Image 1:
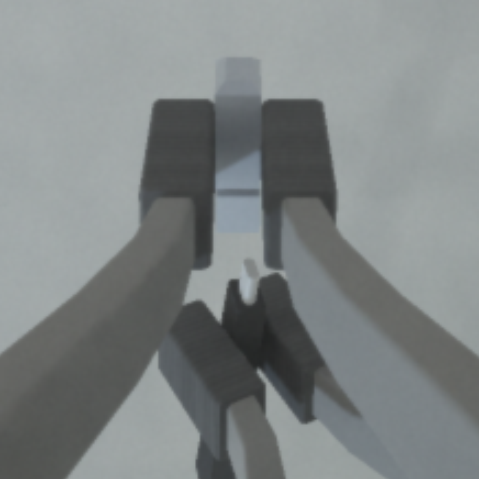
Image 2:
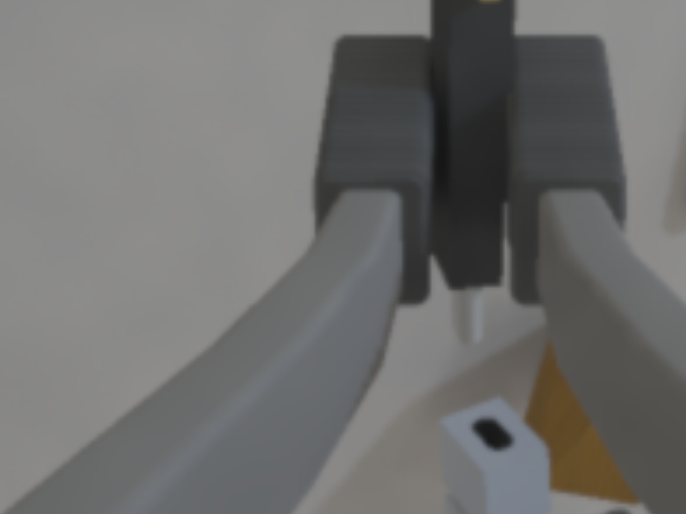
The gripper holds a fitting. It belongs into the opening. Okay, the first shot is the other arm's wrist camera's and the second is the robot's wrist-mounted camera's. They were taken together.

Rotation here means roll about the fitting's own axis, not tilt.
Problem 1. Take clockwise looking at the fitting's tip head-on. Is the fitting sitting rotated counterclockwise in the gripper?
no
